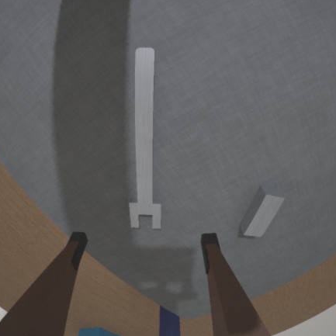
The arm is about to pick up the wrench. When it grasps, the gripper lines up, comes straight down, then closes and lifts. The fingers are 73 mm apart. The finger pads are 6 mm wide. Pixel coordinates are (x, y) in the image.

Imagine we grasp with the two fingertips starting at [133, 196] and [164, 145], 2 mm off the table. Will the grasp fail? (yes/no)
yes
